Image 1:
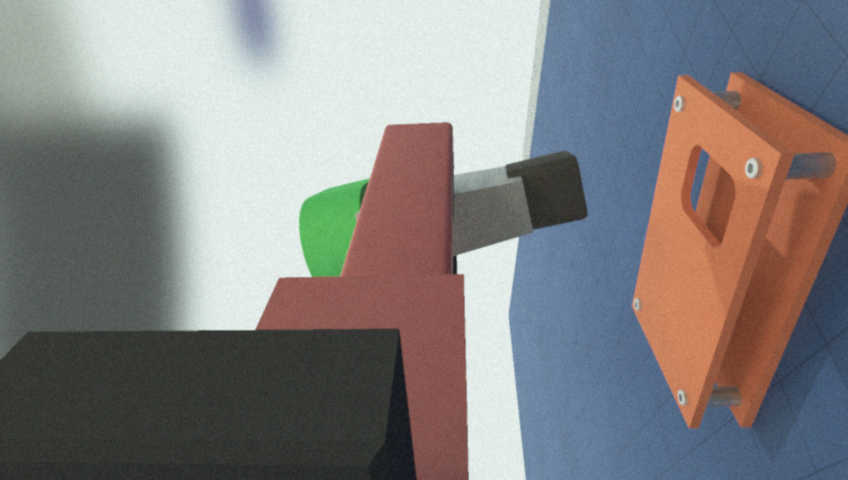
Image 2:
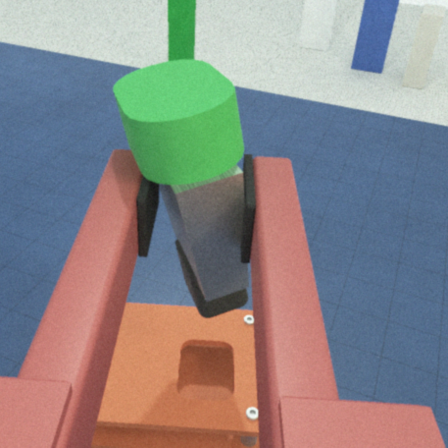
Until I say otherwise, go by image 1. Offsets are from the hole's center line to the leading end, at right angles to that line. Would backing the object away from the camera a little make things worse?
Yes

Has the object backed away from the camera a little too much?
Yes

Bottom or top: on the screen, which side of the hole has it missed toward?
top

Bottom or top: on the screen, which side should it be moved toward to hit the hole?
bottom

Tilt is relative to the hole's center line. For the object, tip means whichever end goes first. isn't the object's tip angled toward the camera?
yes

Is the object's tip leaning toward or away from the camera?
It's leaning toward the camera.

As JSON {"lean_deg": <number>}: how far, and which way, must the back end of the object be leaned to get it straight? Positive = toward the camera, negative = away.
{"lean_deg": 7}

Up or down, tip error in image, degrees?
Up 10°
